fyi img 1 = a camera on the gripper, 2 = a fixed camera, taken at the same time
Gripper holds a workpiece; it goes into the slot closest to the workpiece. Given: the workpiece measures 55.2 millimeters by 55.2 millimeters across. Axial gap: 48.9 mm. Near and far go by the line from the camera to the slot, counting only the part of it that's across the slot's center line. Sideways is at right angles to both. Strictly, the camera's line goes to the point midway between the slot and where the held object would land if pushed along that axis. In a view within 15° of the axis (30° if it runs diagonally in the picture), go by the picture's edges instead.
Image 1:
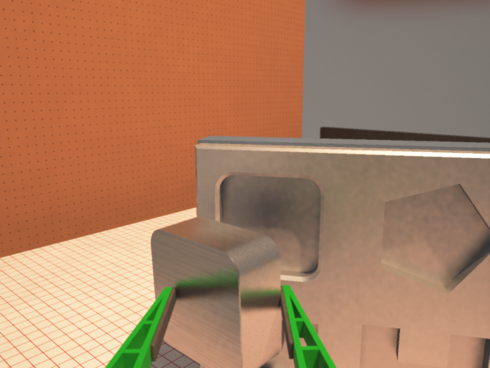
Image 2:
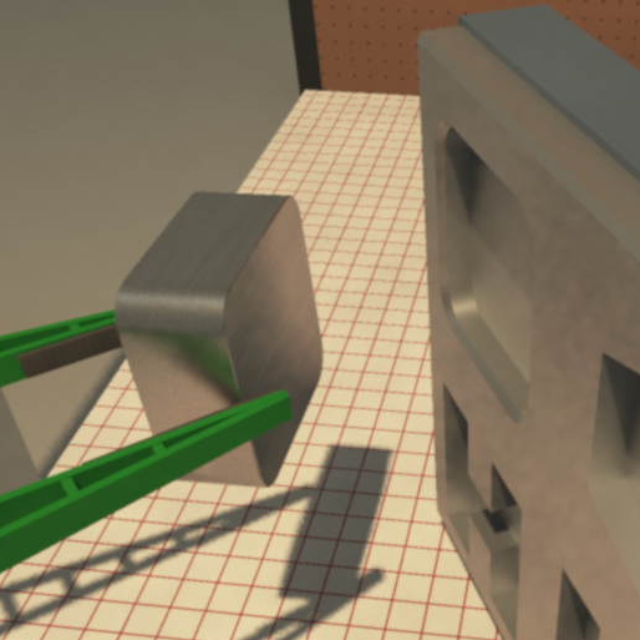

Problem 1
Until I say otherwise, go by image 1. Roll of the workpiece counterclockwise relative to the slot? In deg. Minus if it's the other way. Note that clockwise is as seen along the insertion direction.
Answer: 1
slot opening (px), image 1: (267, 227)
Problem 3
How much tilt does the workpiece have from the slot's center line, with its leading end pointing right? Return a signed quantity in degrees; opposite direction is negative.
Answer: 25
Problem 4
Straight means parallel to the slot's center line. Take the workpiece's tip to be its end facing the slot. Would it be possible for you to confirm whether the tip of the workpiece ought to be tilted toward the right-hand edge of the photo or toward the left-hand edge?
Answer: It ought to be tilted toward the left-hand edge.
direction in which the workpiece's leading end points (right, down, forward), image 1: [0.68, -0.18, 0.71]
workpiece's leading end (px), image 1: (233, 283)
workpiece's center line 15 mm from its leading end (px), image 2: (222, 337)
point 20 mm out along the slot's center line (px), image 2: (401, 290)
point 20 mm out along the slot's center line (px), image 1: (260, 239)
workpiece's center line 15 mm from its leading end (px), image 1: (208, 295)
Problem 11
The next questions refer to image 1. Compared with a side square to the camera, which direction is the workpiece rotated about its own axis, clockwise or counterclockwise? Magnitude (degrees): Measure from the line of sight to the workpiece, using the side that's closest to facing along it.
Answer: 34 degrees clockwise
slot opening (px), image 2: (479, 274)
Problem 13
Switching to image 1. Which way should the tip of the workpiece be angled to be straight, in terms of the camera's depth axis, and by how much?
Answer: Away from the camera, 17°
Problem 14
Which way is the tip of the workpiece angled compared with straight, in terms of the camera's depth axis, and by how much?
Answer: Toward the camera, 17°
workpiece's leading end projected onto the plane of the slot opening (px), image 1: (255, 245)
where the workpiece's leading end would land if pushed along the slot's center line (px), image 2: (469, 299)
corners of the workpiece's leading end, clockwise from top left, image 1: (190, 213), (280, 238), (282, 362), (197, 317)
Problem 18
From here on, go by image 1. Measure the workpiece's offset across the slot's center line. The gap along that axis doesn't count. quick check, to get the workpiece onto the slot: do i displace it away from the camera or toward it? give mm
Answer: toward the camera, 13.1 mm
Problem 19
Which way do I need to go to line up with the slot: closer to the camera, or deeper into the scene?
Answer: Closer to the camera.
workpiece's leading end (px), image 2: (281, 341)
